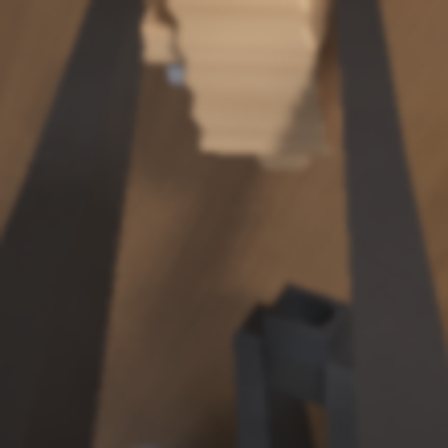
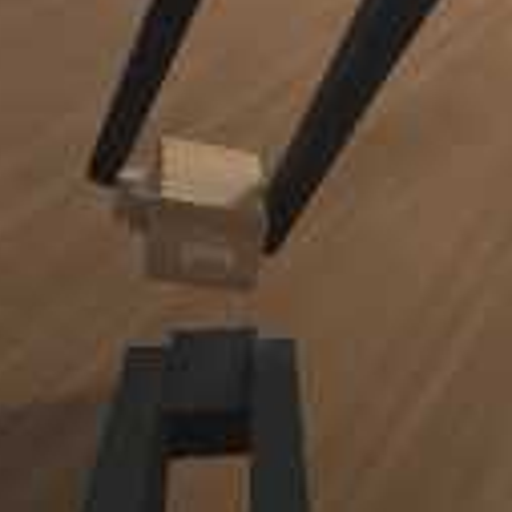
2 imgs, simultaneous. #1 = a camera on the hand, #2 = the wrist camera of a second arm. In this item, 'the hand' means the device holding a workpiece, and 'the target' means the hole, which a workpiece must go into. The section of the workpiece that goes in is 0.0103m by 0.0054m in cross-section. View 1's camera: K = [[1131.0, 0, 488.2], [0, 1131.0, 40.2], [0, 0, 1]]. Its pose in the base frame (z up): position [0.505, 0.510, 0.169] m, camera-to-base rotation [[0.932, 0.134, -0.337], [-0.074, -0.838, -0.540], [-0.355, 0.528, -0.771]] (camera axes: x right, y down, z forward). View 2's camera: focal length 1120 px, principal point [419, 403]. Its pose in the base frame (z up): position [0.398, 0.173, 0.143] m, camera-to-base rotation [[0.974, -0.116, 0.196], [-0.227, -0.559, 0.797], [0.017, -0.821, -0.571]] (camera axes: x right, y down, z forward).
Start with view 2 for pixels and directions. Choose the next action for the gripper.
Tilt the workpiece's tail end 3.7° to the right, pivoting on its tip. Roll it 15.7° clockwise, as seen from its tail end. Move the workpiece 3 mm to the right and 5 mm nearer to the camera. Then push it straight in.
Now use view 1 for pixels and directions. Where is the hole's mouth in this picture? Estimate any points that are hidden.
[307, 308]
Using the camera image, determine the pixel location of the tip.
[286, 160]
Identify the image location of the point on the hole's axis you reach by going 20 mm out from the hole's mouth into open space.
[299, 239]
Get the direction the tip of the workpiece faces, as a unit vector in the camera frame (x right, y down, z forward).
[0.03, 0.82, 0.58]
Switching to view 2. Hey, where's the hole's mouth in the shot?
[217, 350]
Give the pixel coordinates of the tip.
[207, 269]
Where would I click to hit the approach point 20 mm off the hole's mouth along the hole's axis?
[221, 291]
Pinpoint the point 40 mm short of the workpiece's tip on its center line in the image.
[203, 186]
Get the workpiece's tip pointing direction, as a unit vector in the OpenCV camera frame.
[0.17, 0.58, -0.79]
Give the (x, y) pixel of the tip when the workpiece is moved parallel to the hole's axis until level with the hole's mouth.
[199, 369]
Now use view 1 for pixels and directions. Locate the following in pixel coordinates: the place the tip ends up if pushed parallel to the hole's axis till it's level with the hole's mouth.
[300, 288]
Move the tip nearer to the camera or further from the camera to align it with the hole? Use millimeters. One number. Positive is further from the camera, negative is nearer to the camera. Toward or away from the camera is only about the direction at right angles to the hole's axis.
-5
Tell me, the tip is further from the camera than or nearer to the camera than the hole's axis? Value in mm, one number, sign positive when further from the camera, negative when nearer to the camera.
5
